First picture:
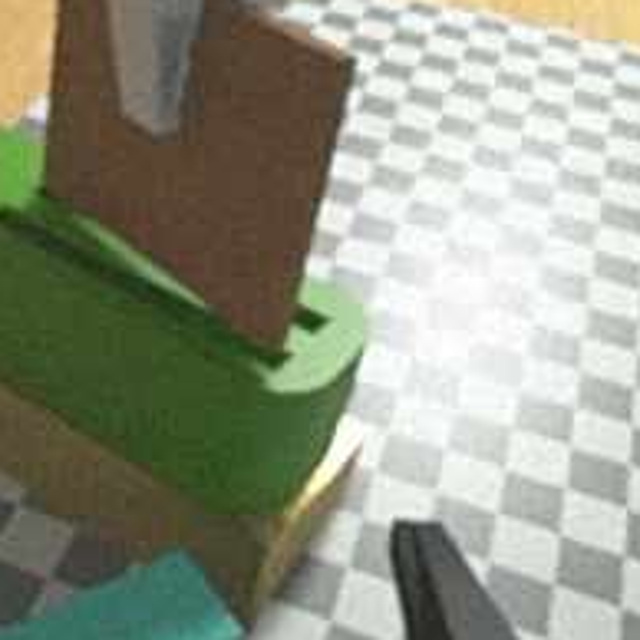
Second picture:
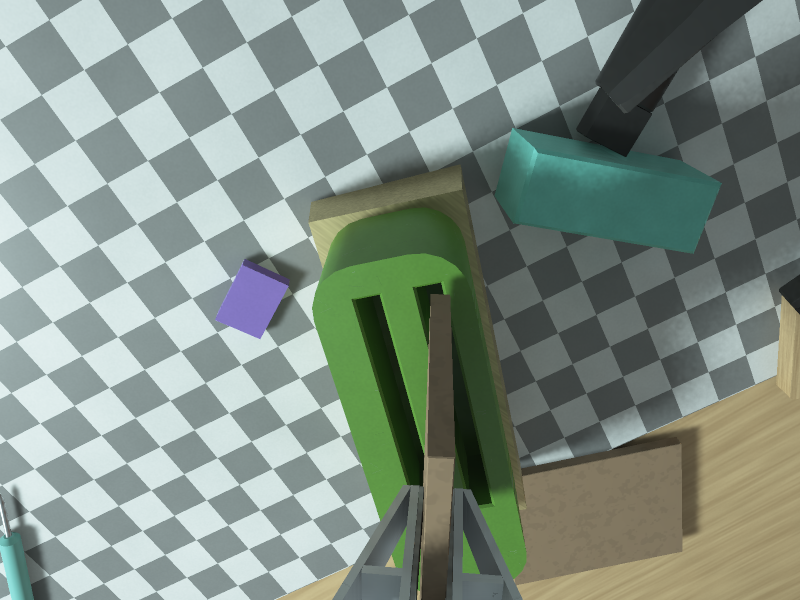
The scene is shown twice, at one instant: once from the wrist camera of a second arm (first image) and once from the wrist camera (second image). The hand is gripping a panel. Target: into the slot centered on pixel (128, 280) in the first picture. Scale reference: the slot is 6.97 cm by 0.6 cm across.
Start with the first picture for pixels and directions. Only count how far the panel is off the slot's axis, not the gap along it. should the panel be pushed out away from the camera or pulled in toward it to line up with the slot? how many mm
pulled in toward the camera, 4 mm
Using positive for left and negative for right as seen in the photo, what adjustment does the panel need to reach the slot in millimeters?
+4 mm
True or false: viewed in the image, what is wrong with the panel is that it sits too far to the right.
True
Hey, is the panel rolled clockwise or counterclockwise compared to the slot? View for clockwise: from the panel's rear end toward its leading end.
clockwise
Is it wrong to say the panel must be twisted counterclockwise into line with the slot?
No
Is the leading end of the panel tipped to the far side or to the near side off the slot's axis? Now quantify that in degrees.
near side, 2 degrees
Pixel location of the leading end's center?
(153, 257)
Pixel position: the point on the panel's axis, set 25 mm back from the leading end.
(171, 143)
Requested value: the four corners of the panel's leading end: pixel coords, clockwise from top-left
(40, 183), (57, 179), (287, 345), (270, 353)
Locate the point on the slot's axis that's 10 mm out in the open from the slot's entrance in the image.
(135, 237)
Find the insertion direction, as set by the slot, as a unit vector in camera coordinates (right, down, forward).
[-0.15, 0.81, 0.57]
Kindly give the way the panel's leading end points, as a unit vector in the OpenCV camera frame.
[-0.14, 0.83, 0.54]
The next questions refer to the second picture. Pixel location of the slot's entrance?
(457, 406)
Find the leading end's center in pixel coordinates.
(434, 413)
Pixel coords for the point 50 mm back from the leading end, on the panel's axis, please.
(433, 579)
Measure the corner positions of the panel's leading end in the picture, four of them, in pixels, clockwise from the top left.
(430, 293), (450, 294), (438, 512), (422, 511)
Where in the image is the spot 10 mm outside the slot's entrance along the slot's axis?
(459, 430)
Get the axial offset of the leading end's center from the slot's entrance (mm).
3 mm
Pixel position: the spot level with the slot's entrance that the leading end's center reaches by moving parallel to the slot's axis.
(434, 405)
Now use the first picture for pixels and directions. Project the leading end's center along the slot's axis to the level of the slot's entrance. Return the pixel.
(151, 271)
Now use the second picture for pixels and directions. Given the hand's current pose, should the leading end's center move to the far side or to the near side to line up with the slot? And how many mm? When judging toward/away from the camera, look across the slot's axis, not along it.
0 mm
